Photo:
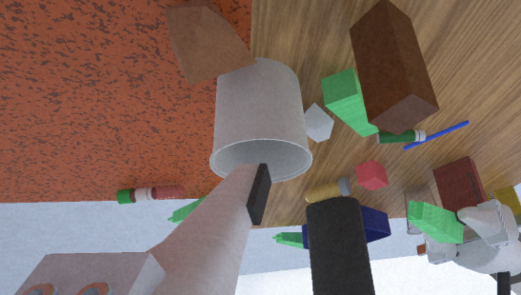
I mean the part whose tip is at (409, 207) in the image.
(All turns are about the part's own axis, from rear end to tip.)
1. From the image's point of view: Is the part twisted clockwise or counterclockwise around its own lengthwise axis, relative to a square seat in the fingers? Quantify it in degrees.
18 degrees clockwise

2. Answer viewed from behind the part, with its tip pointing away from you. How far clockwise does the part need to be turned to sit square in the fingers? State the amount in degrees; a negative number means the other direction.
18

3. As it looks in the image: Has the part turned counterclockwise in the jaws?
No

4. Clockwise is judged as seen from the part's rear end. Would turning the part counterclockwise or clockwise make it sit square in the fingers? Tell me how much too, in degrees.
18 degrees clockwise
